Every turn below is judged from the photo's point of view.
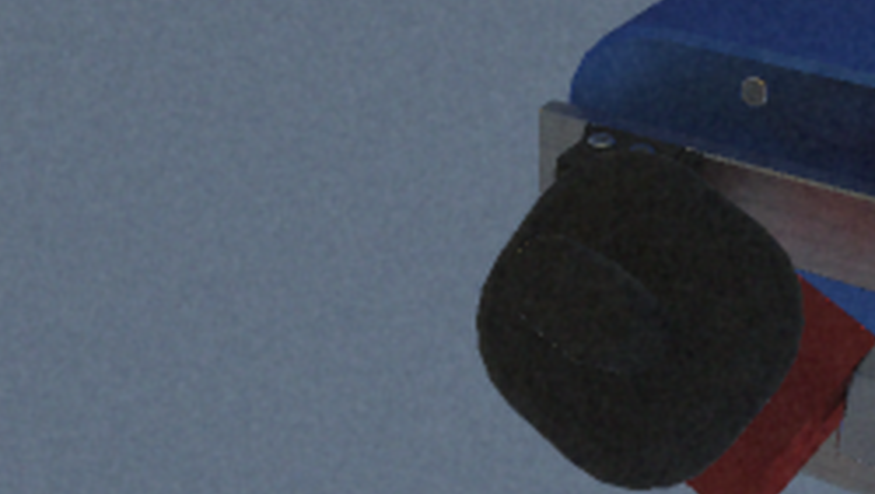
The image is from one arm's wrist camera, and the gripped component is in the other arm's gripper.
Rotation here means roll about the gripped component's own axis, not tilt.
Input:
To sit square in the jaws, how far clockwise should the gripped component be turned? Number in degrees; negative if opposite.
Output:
-20
